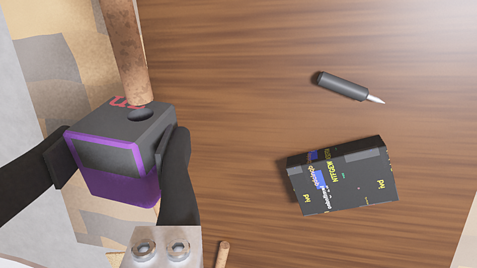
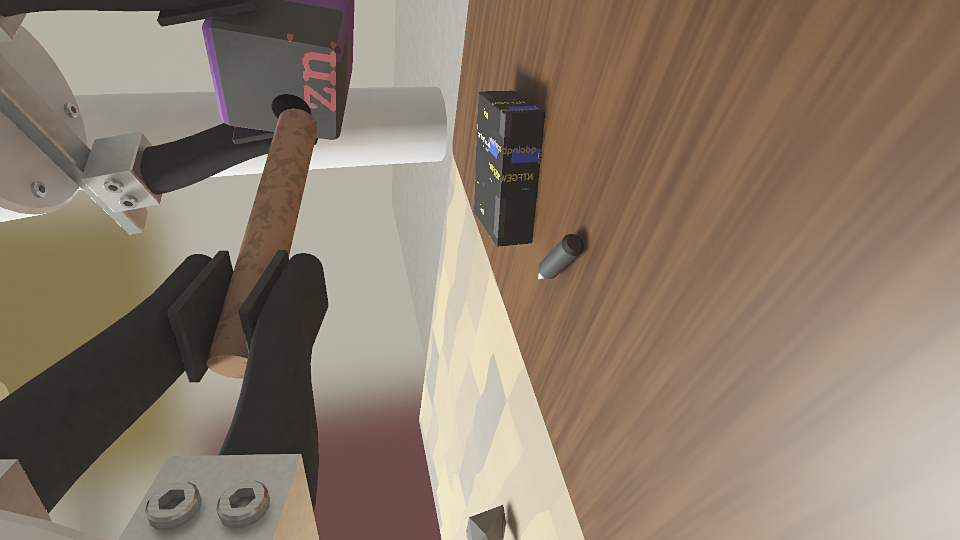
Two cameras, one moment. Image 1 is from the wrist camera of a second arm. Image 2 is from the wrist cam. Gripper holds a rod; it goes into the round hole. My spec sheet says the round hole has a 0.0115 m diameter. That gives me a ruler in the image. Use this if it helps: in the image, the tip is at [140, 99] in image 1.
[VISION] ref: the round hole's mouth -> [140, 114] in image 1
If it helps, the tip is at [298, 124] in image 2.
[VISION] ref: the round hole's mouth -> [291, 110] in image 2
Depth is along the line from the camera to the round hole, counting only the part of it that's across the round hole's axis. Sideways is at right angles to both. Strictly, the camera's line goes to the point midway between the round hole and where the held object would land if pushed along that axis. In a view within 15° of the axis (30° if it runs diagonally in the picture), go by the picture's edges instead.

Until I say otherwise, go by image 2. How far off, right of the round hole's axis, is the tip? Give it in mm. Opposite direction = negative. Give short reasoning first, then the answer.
Tip at [298, 124], round hole at [291, 110]
Gap along the axis ≈ 6.1 mm
Pushed straight in, it lands at [301, 111]
Its miss has a component of 10.1 px right
Scale that way ≈ 3.61 px/mm
Offset = 10.1 / 3.61 = 2.8 mm
So: 2.8
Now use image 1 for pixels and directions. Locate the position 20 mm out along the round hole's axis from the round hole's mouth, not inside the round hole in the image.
[129, 71]
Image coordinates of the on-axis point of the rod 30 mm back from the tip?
[122, 28]
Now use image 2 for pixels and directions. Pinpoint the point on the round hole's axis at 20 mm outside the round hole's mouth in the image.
[278, 156]
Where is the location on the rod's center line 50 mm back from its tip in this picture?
[262, 260]
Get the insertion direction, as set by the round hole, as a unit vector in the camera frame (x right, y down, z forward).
[-0.03, -0.81, 0.59]
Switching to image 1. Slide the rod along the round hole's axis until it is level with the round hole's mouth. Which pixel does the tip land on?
[143, 111]
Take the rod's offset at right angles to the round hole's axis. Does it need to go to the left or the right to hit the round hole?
left
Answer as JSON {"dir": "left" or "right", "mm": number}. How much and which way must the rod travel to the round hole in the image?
{"dir": "left", "mm": 1.6}
